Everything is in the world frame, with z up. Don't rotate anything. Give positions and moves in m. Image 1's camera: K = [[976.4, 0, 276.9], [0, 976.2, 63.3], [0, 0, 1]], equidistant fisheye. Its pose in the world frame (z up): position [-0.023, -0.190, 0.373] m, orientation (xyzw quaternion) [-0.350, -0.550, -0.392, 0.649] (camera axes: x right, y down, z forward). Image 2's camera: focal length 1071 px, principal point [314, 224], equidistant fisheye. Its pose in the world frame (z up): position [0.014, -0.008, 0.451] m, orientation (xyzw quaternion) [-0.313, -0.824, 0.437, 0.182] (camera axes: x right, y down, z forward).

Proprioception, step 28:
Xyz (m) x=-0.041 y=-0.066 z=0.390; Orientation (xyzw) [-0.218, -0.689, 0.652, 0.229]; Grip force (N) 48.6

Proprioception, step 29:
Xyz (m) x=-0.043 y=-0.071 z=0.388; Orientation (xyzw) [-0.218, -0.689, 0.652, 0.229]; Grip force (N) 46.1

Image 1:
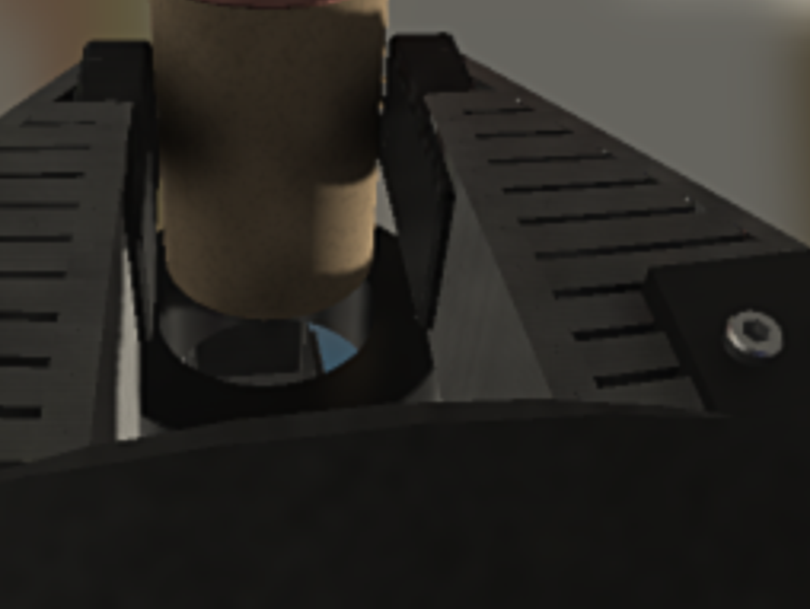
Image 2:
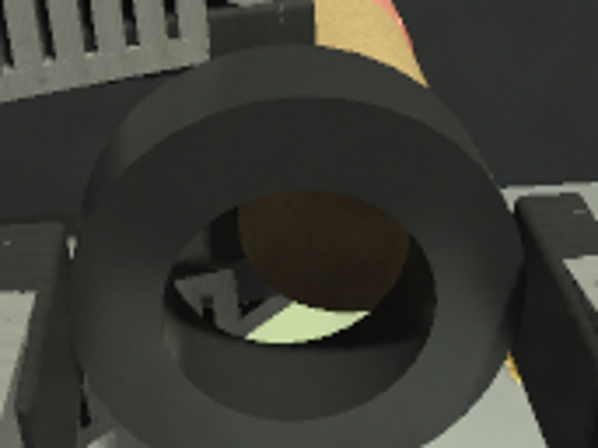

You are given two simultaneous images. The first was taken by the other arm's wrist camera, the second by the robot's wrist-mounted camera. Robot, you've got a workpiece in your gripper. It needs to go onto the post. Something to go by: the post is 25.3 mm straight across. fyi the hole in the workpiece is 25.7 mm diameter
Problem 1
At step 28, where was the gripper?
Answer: x=-0.041 y=-0.066 z=0.390
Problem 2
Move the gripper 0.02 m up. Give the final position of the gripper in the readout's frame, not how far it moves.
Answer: x=-0.043 y=-0.071 z=0.408
